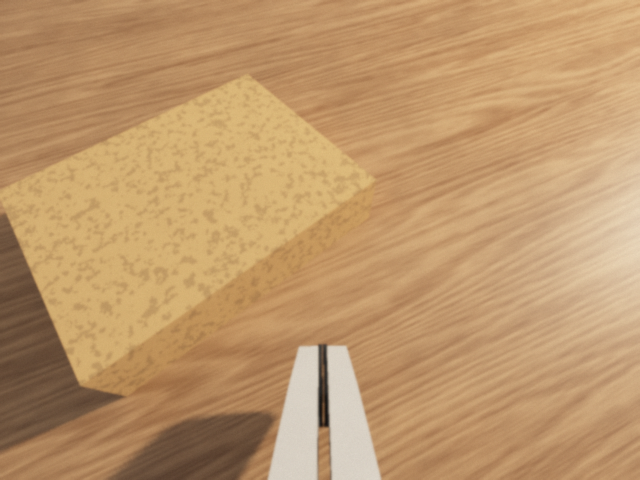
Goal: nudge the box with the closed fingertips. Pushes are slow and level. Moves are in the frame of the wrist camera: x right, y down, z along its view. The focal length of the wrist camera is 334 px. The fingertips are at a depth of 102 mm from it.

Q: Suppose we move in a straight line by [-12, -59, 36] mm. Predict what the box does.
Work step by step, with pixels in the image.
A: The push goes from [322, 358] to [292, 183].
In the image, it goes mostly up.
The center of mass is at [198, 205]. Projected to the push's height, it's at [196, 201].
The push's line passes right of the center of mass.
Pushing up, right of the center of mass, turns it counterclockwise.
Answer: It slides, and turns counterclockwise by about 25° (seen from above).

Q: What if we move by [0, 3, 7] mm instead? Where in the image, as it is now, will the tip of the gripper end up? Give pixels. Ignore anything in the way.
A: [322, 360]

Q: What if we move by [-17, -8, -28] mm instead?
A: [248, 366]
